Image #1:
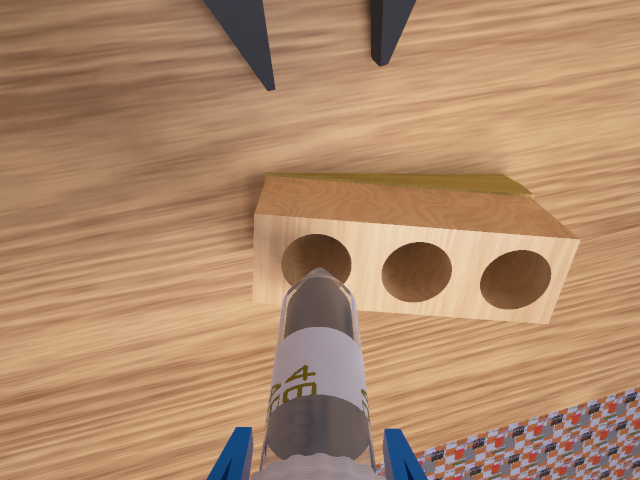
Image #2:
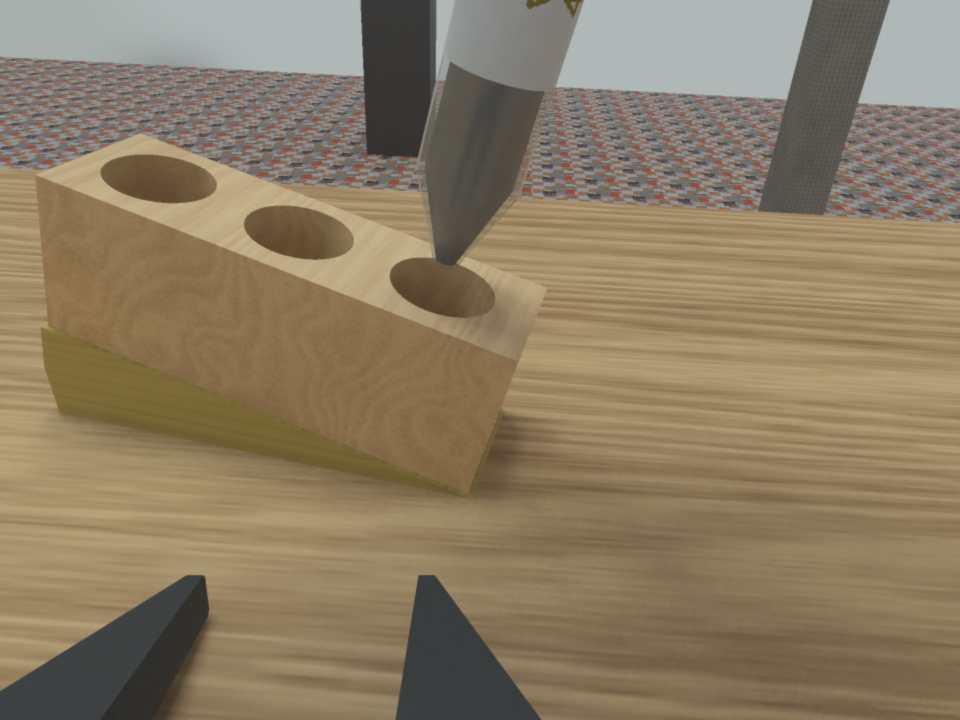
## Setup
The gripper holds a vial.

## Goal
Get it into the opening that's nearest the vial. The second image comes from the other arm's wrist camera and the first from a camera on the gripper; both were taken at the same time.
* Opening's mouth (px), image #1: (316,265)
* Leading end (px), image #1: (319,274)
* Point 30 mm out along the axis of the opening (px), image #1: (315,312)
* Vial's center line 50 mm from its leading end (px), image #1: (318,371)
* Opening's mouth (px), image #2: (443,286)
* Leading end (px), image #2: (445,262)
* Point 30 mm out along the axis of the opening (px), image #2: (475,173)
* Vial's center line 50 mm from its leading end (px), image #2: (504,51)
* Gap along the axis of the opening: 6.2 mm
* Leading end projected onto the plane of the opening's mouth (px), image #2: (438,284)
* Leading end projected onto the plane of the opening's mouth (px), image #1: (319,266)
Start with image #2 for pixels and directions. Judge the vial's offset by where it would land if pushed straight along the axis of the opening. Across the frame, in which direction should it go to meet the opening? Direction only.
right
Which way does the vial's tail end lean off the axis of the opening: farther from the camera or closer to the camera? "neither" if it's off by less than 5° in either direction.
neither
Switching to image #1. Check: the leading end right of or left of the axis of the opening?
Right
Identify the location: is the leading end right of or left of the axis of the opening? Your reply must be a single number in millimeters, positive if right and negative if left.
1.2
